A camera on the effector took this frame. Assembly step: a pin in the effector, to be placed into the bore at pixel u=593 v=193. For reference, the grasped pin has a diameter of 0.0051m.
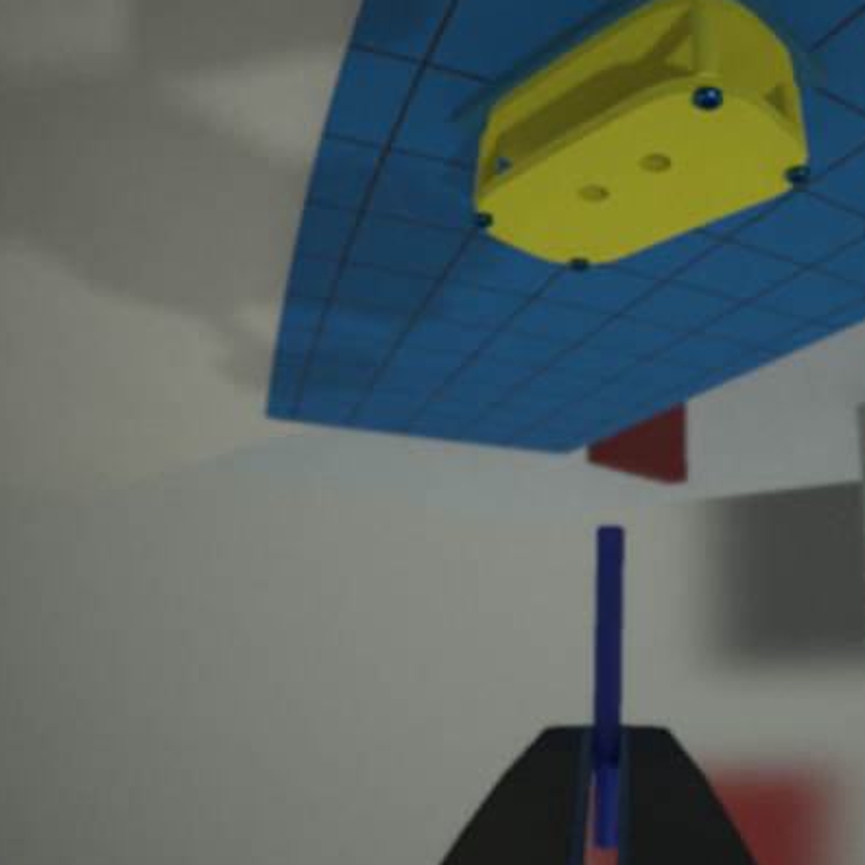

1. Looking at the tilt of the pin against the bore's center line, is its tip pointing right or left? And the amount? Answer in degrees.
1 degree right

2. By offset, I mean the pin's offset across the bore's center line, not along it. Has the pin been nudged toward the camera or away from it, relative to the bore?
Toward it

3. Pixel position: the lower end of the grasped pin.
(610,526)

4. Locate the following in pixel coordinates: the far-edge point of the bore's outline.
(593,201)

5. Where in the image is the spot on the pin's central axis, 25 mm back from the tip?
(608,663)

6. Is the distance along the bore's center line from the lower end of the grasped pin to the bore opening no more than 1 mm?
No

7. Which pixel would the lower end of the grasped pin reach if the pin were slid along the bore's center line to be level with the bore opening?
(614,174)

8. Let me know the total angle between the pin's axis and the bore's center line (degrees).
1
